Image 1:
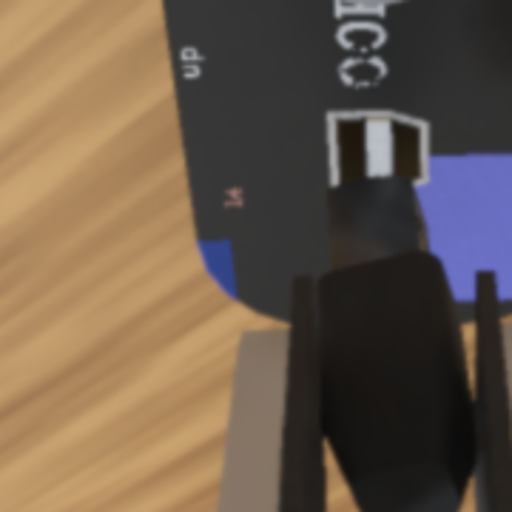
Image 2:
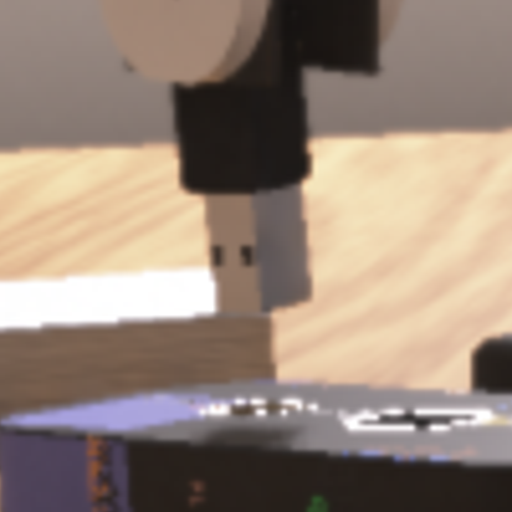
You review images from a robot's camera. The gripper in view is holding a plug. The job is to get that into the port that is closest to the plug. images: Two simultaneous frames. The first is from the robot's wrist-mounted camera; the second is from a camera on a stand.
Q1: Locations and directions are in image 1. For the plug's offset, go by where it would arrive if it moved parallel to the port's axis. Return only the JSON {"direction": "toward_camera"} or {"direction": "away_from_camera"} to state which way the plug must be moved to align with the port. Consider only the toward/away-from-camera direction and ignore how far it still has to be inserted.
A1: {"direction": "away_from_camera"}
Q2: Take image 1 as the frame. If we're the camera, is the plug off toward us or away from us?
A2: toward us
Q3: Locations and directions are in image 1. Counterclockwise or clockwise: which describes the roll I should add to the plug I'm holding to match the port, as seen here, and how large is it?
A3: Clockwise, 14°.
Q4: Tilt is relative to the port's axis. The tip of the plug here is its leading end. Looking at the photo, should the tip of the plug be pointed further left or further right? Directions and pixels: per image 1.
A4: It should be pointed further right.
